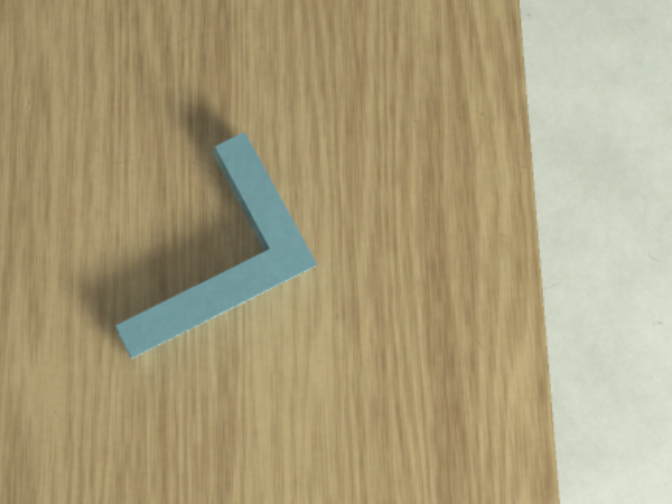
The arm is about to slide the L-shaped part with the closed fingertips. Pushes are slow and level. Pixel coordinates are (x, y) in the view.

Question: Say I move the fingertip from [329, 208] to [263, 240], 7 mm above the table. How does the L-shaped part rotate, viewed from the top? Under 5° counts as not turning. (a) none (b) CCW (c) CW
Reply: a
